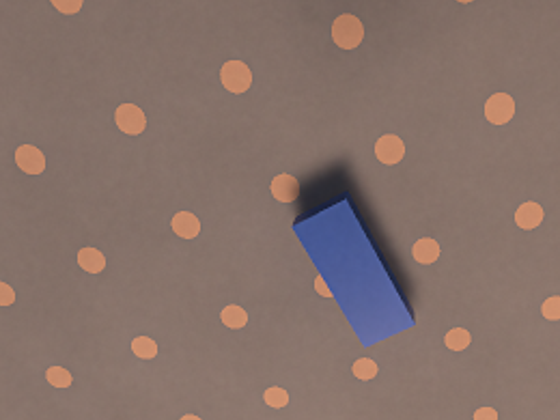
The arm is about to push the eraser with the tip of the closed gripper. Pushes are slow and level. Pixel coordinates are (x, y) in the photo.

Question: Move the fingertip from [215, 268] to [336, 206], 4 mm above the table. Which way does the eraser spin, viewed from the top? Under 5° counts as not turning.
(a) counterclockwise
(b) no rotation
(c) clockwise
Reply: c
